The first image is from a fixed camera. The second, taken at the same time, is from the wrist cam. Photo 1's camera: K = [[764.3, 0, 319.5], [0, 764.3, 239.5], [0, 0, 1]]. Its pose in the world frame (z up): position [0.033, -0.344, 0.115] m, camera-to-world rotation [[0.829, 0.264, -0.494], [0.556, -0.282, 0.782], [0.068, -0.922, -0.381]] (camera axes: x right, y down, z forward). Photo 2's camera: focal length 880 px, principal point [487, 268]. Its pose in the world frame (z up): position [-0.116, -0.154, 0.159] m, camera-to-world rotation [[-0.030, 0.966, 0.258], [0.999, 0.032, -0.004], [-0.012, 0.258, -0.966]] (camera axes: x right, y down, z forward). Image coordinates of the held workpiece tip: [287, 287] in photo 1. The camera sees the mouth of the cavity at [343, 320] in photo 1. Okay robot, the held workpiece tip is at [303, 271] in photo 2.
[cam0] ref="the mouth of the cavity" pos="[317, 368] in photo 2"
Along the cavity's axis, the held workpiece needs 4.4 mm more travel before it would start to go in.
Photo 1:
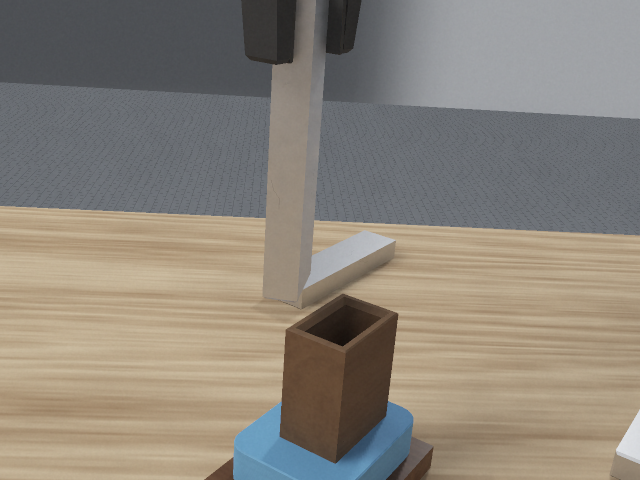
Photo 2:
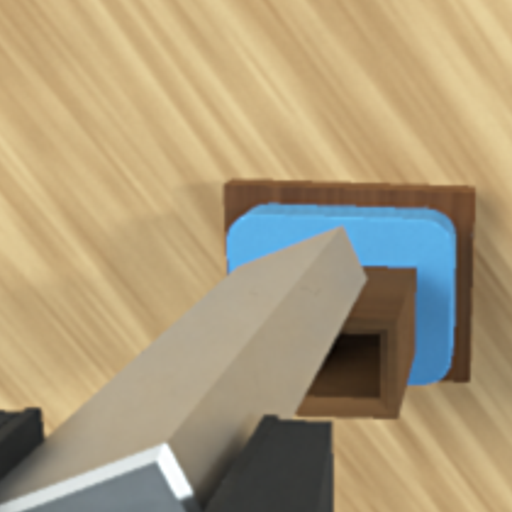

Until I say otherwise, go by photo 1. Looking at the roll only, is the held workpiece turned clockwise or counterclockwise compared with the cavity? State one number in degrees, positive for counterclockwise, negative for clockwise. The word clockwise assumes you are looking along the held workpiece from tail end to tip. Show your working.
Across its tip, its midline runs from [273, 285] to [301, 289]
Matched to the cavity, that would run from [275, 282] to [298, 291]
So it's rolled about 23° counterclockwise
Answer: 23

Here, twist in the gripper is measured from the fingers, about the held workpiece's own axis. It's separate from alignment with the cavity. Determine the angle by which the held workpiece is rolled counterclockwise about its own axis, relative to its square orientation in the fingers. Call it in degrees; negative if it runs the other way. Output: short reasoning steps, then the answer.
Across its tip, its midline runs from [273, 285] to [301, 289]
Square in the fingers, that would run from [275, 282] to [298, 291]
So it's rolled about 23° counterclockwise
Answer: 23

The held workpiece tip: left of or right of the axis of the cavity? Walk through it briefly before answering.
Tip at [287, 287], cavity at [343, 320]
Gap along the axis ≈ 4.4 mm
Pushed straight in, it lands at [286, 300]
Its miss has a component of 58.7 px left
Scale that way ≈ 3.59 px/mm
Offset = 58.7 / 3.59 = 16.4 mm
Answer: left

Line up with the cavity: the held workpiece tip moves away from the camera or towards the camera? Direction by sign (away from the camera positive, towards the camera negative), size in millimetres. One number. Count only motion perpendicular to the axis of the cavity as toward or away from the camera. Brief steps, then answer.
Photo 1: tip at [287, 287], cavity at [343, 320]
Photo 2: tip at [303, 271], cavity at [317, 368]
Let g be the gap along the axis, d the offset away from photo 1's camera, and s the offset to the right in photo 1
s ≈ -16.4 mm
In photo 1 it looks 7.8 mm out along the axis: 0.88 g + 0.47 d + 0.02 s = 7.8
In photo 2 it looks -12.9 mm out along the axis: 0.41 g - 0.79 d + 0.46 s = -12.9
Solving: g = 4.4 mm, d = 9.1 mm
Answer: -9.1

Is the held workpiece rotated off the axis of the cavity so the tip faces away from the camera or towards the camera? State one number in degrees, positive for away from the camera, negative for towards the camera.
0
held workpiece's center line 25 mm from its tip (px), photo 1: [291, 203]
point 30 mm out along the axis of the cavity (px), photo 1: [353, 217]
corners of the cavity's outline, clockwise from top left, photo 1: [303, 327], [345, 299], [382, 313], [341, 342]
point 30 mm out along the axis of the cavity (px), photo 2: [275, 446]
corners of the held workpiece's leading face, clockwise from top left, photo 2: [244, 268], [341, 229], [361, 274], [266, 311]
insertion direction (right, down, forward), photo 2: [0.01, -0.26, 0.97]
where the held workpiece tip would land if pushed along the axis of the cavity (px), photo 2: [308, 264]
